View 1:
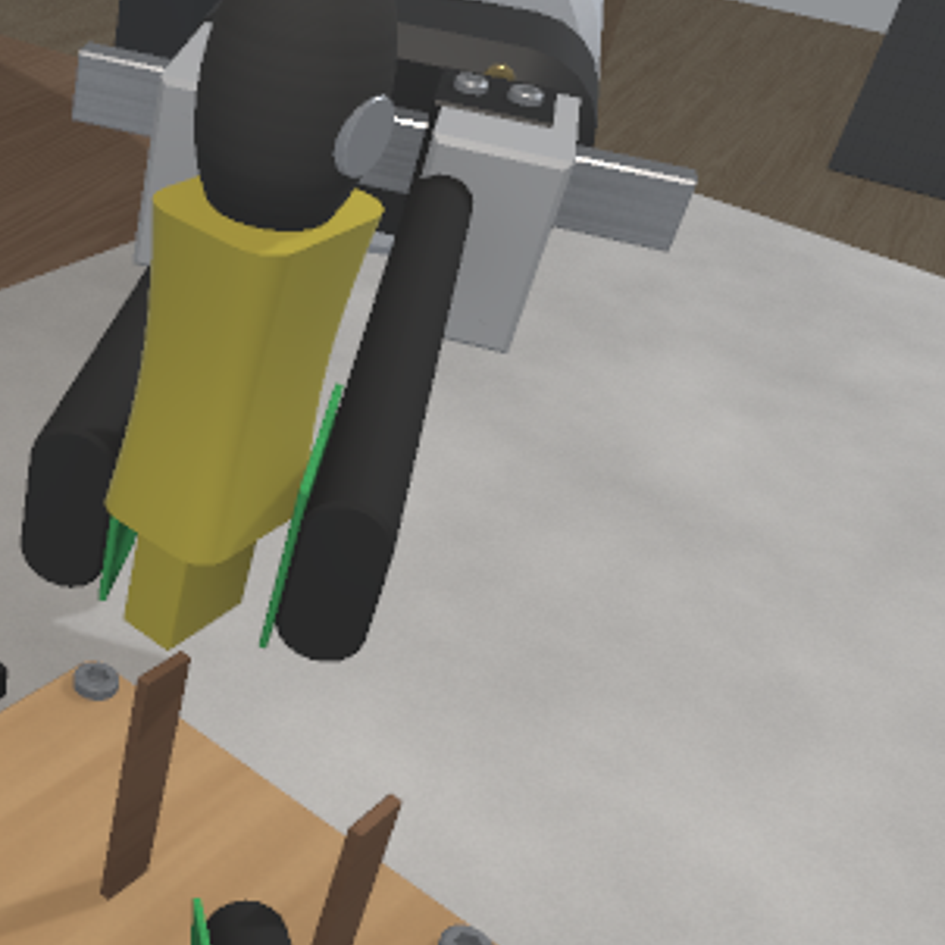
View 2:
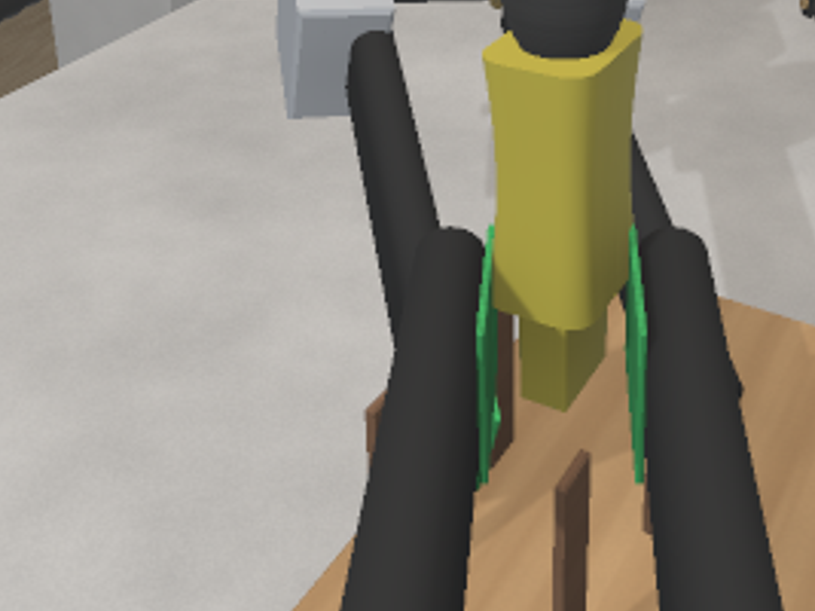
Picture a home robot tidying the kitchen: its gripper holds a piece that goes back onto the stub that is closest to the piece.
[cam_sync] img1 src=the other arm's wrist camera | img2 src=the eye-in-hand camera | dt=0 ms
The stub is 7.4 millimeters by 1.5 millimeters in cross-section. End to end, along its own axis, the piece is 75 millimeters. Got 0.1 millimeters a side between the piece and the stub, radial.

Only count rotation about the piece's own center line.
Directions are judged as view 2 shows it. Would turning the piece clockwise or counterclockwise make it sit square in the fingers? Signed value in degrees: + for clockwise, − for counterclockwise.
-26.3
